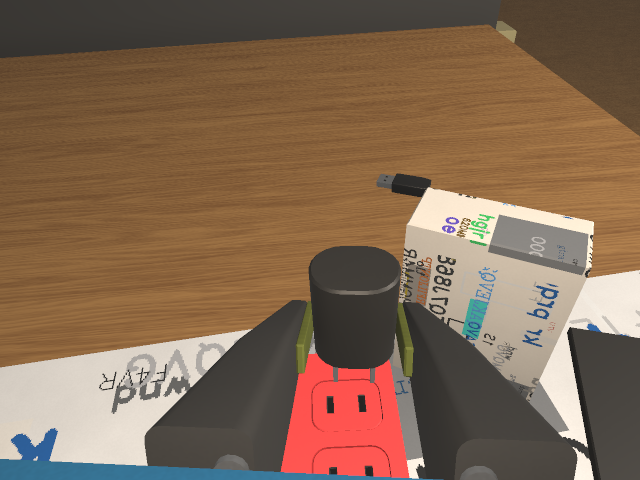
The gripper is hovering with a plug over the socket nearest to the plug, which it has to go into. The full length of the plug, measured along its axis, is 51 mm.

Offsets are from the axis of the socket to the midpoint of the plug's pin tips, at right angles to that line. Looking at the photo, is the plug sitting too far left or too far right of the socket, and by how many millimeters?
Too far right, 3.0 mm

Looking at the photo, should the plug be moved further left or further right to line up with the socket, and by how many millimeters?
Further left, 3.0 mm

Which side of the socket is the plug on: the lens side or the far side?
the lens side

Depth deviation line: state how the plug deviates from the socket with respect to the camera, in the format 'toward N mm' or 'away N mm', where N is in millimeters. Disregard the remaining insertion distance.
toward 5.0 mm

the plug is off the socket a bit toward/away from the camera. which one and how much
toward, 5.0 mm

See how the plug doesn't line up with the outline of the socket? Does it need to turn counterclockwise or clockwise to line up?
counterclockwise

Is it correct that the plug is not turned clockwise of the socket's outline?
No
